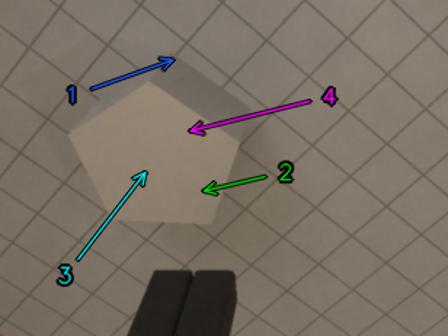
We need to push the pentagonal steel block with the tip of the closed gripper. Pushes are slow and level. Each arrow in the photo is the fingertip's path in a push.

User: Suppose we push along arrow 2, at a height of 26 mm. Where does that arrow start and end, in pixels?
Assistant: From [265, 176] to [204, 191]

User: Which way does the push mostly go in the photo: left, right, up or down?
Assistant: left

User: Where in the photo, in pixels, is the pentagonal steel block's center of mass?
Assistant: [166, 143]

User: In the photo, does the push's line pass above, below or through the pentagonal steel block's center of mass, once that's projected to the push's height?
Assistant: Below it

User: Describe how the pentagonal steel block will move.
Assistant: It slides, and turns clockwise by about 20° (seen from above).
